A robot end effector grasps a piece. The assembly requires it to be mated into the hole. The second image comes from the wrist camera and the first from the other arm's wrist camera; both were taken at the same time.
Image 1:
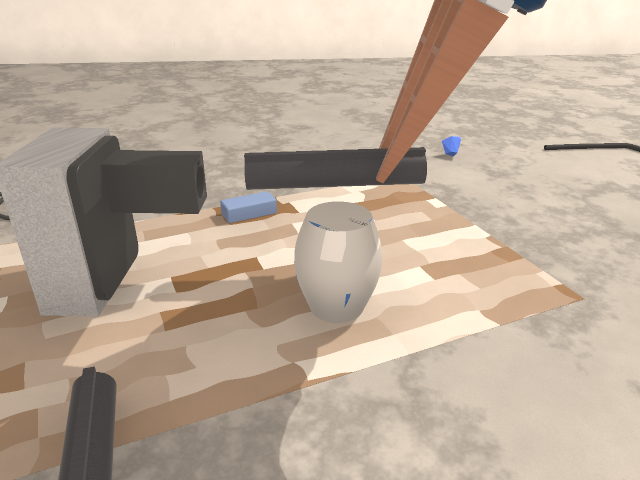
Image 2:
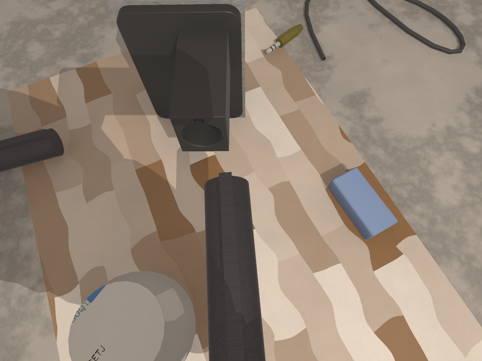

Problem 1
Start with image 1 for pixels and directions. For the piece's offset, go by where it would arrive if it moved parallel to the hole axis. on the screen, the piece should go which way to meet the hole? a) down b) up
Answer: a
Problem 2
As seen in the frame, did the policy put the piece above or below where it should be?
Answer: Above
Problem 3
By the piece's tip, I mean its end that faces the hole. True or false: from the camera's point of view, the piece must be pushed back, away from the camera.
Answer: False
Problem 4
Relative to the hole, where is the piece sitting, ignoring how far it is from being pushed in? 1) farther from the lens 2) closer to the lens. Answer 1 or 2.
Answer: 1
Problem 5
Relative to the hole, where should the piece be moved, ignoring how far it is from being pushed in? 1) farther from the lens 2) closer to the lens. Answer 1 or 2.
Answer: 2
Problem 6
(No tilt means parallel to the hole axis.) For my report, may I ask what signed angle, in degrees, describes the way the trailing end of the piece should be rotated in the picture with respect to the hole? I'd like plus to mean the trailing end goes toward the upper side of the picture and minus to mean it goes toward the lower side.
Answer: -3°
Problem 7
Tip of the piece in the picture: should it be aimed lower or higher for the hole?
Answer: higher
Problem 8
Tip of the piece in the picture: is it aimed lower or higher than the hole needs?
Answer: lower
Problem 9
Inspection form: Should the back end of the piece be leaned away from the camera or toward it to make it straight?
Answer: The back end should be leaned 4° toward the camera.
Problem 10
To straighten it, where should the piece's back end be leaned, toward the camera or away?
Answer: It should be leaned toward the camera.
